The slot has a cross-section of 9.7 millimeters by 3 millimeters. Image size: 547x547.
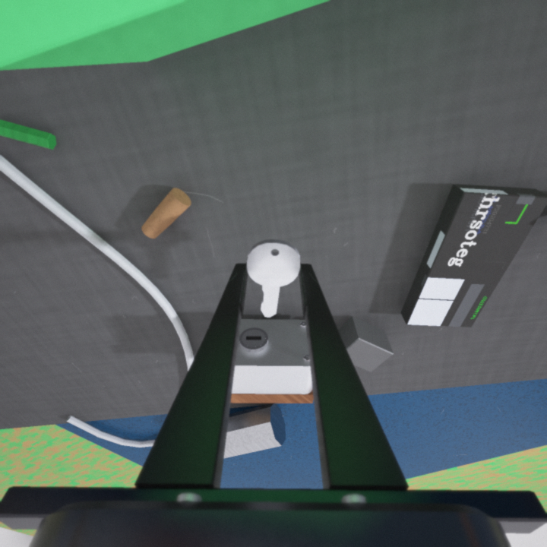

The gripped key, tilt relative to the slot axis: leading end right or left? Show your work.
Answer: Leading end at [267, 315]
30 mm back along its center line: [272, 272]
If it were straight, that would be at [267, 271]
The difference has a component of 5.3 px right
At about 2.01 px/mm, that's 5.3 / 2.01 = 2.6 mm
Its tail end leans asin(2.6 / 30) = 5° that way, so its leading end points left
Answer: left

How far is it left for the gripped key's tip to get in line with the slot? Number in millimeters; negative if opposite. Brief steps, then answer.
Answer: Leading end at [267, 315], slot at [253, 338]
Gap along the axis ≈ 29.4 mm
Pushed straight in, it lands at [267, 350]
Its miss has a component of 13.7 px right
Scale that way ≈ 1.6 px/mm
Offset = 13.7 / 1.6 = 8.6 mm
Answer: +8.6

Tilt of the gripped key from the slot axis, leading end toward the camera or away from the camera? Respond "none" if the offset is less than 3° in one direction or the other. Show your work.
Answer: If it were straight, the gripped key would be seen about 47° from end-on
It's seen about 46° from end-on
Its tail end leans 47 - 46 = 1° toward the camera, so its leading end points away from the camera
Answer: none

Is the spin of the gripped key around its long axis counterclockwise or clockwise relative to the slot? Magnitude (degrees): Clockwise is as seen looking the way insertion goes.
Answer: 0°

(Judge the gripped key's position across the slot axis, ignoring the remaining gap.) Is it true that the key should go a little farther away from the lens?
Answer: Yes
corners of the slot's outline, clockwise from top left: [246, 336], [261, 336], [261, 339], [245, 339]
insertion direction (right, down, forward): [-0.01, 0.81, 0.58]
